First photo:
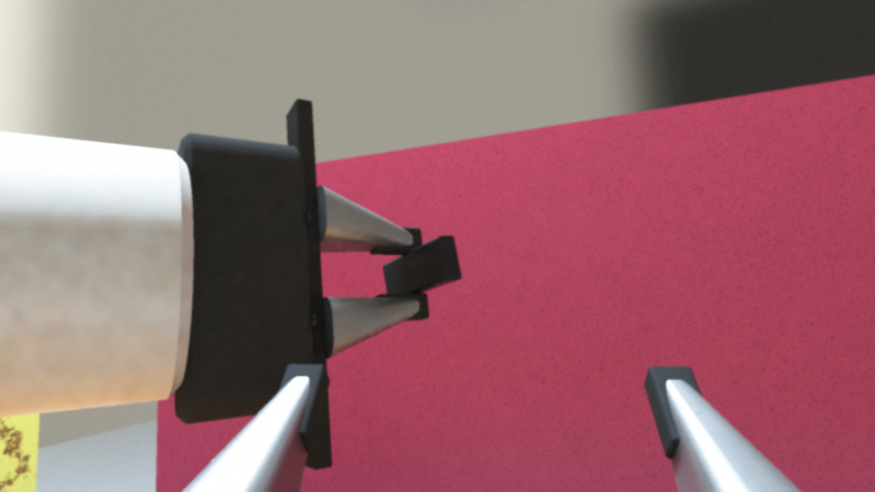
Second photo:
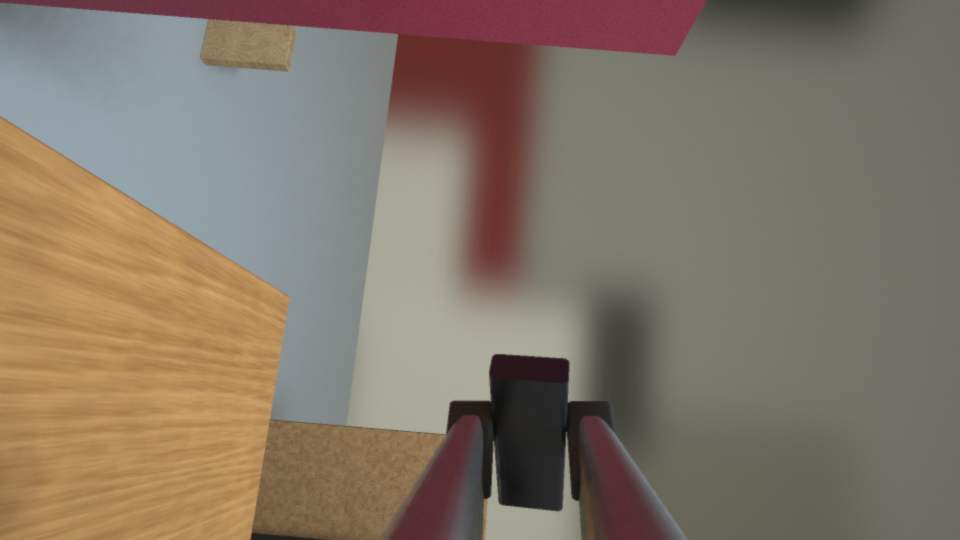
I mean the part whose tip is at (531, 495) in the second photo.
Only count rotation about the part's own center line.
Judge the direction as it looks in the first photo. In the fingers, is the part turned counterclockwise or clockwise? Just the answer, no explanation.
Counterclockwise
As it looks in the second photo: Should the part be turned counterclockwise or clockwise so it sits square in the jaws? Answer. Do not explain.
Counterclockwise
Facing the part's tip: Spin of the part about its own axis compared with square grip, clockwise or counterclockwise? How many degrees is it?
5° counterclockwise
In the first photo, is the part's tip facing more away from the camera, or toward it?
Toward
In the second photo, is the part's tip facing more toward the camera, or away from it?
Away
